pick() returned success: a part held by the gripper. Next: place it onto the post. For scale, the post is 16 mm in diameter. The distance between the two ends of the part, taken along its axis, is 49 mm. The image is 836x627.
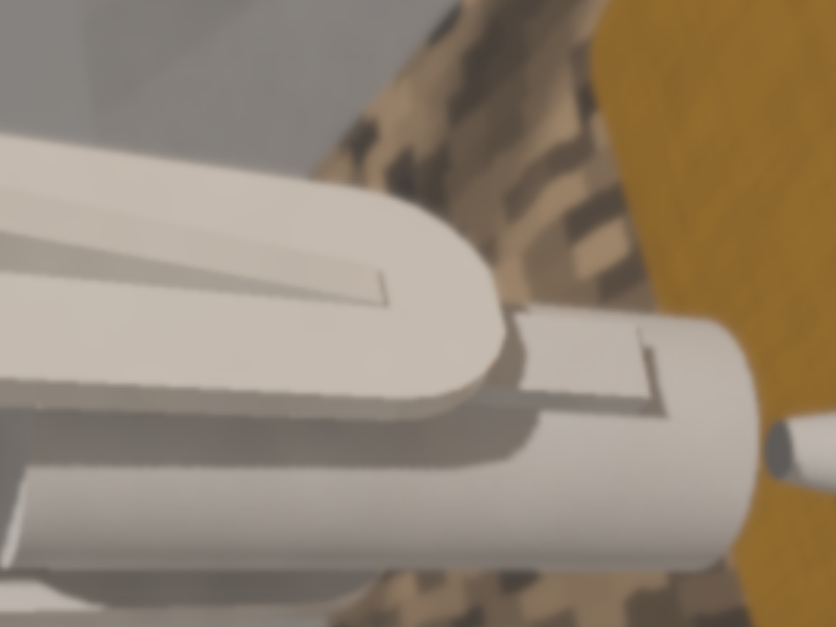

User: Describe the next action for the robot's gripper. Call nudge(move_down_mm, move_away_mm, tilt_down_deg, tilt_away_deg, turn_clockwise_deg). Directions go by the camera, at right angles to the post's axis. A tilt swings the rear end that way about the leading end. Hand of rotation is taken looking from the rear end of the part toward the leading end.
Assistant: nudge(0.0, 0.0, 0, 0, 0)
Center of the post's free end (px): (778, 450)
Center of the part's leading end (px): (697, 445)
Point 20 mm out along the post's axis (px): (547, 438)
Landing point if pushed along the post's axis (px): (778, 449)
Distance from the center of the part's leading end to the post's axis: 0 mm
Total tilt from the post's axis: 0 deg
